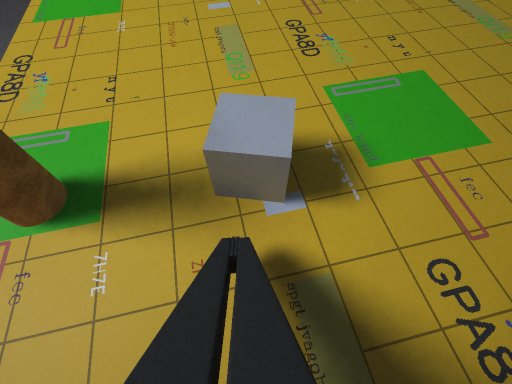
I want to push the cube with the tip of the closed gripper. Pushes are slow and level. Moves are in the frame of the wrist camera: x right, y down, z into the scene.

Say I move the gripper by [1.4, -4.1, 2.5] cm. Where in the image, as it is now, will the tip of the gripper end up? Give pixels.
[264, 164]

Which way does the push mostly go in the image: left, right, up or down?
up

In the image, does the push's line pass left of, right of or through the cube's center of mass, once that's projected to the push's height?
Right of it

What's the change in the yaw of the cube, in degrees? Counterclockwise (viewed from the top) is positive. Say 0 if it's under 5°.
17
